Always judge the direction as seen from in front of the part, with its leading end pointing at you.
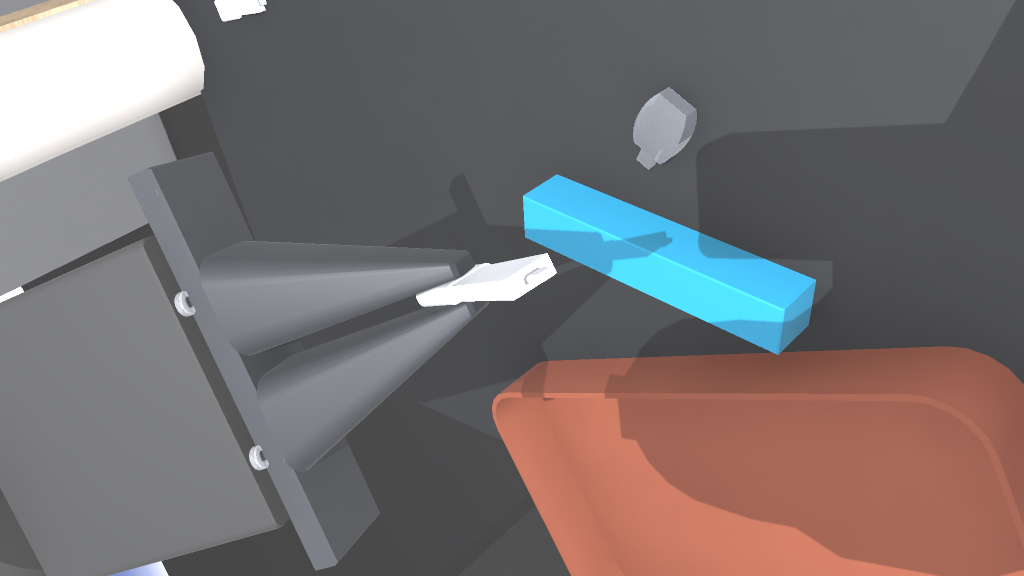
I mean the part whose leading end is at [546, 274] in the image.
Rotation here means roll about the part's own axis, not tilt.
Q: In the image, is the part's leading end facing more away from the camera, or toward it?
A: Toward
